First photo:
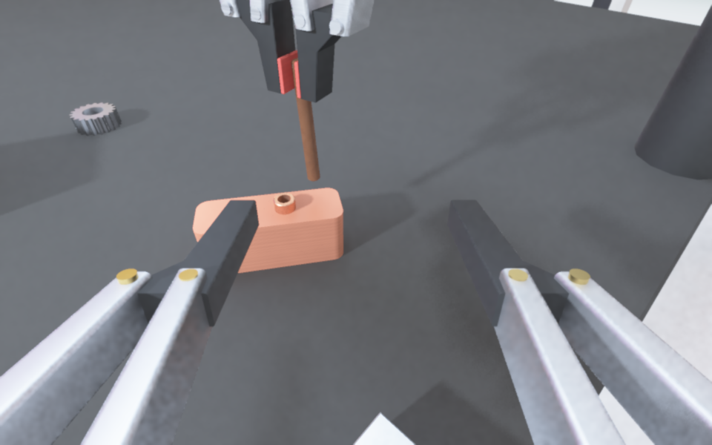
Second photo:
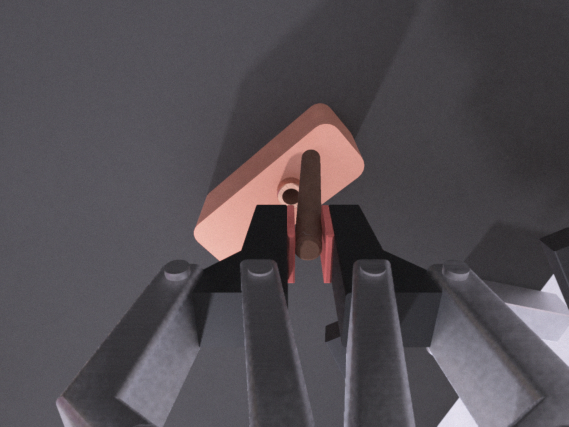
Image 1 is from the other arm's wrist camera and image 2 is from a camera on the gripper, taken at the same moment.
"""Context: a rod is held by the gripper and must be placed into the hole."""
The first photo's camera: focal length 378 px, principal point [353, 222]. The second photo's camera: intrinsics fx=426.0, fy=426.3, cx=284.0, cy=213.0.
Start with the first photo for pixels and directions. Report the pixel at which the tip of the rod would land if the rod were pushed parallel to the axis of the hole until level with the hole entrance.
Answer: [314, 185]
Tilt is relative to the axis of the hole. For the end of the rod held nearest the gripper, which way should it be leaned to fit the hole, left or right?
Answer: right
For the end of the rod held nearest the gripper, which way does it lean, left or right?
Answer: left
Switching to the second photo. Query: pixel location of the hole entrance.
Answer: [291, 196]
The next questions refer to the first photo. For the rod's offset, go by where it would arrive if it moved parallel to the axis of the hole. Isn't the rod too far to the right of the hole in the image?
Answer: Yes
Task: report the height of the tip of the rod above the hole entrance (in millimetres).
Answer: 4.4
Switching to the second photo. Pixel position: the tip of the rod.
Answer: [310, 157]
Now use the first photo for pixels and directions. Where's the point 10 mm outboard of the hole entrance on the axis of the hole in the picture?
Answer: [281, 182]
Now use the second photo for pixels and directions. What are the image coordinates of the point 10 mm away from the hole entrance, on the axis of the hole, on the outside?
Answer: [291, 209]
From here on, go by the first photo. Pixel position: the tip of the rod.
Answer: [314, 178]
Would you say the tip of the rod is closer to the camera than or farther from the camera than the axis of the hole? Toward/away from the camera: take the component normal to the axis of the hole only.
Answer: farther
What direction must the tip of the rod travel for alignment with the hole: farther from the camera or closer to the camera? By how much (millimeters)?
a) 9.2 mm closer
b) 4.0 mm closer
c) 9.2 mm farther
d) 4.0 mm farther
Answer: a
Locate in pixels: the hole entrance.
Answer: [284, 198]
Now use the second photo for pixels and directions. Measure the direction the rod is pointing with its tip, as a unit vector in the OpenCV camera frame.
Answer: [0.07, -0.47, 0.88]
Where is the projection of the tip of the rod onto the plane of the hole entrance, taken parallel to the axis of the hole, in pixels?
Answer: [310, 153]
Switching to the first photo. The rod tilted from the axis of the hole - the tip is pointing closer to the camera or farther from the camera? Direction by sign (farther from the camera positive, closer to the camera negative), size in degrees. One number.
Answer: -2.5
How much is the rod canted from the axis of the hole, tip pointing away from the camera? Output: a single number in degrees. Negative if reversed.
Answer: -2.5
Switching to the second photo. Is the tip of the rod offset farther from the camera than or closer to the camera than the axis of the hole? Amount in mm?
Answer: 16.6 mm closer
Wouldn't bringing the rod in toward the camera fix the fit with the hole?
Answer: No
